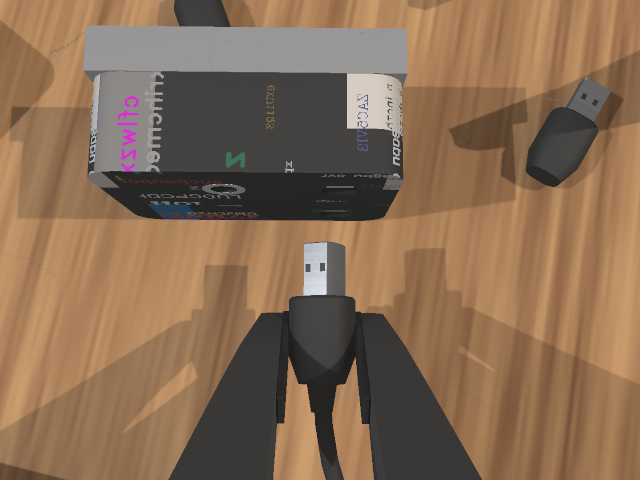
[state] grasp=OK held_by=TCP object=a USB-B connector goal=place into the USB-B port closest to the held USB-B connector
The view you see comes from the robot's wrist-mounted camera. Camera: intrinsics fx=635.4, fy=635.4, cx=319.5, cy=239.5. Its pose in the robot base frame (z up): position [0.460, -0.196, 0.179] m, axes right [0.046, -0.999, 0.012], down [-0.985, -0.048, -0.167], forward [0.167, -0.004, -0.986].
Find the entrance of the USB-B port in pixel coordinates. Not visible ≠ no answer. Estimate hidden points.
[339, 190]

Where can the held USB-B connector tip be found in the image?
[322, 244]

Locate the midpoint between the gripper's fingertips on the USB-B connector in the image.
[321, 322]

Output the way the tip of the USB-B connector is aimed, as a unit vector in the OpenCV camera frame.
[0.01, -0.99, 0.17]

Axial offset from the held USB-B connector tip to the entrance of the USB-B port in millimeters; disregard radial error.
13 mm

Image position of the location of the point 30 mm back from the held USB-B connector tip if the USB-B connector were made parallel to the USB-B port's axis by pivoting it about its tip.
[321, 379]

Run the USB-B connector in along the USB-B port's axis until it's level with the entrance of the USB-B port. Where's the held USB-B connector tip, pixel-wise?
[322, 189]

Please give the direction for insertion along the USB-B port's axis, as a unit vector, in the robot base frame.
[1.00, 0.04, 0.00]

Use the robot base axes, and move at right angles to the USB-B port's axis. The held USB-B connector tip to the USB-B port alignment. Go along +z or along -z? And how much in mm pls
-z, 1 mm

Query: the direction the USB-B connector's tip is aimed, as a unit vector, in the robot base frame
[1.00, 0.04, 0.00]

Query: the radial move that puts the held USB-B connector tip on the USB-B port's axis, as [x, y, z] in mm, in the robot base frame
[0.2, -3.9, -0.6]

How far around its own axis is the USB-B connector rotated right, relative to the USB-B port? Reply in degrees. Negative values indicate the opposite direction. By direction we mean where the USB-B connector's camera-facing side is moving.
-27
